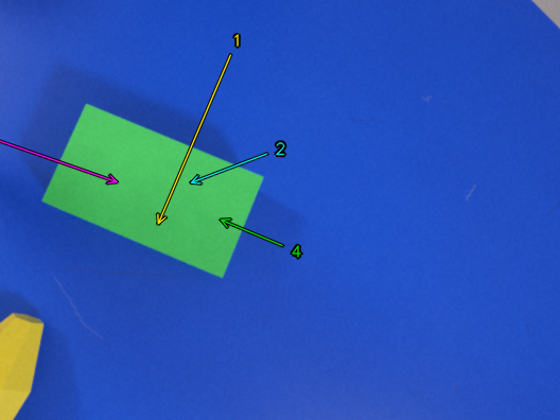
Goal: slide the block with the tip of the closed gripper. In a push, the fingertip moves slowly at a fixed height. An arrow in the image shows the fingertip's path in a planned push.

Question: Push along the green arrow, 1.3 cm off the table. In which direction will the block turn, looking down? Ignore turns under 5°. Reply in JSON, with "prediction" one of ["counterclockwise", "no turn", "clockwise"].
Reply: {"prediction": "no turn"}
